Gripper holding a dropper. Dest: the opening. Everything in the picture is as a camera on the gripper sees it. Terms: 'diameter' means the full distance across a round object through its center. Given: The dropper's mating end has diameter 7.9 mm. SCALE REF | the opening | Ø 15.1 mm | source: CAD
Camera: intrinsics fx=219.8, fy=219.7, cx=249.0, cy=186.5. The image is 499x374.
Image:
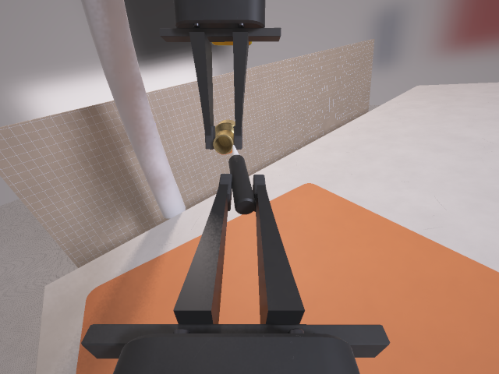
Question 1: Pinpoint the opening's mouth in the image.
(223, 144)

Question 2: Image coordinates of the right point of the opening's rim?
(231, 144)

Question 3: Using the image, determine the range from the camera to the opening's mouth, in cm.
20.1 cm

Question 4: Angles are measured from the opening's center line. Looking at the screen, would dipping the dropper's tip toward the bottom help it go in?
Yes

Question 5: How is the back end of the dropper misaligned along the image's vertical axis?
Tilted down

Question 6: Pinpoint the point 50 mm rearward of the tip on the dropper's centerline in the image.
(239, 177)

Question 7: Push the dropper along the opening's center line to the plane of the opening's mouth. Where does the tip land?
(233, 144)

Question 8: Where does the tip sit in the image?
(233, 145)

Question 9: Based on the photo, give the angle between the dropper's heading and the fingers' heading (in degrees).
8°

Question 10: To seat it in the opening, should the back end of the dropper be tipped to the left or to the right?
left

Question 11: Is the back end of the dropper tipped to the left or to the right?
right

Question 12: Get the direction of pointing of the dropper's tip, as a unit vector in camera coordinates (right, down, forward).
[-0.14, -0.58, 0.80]
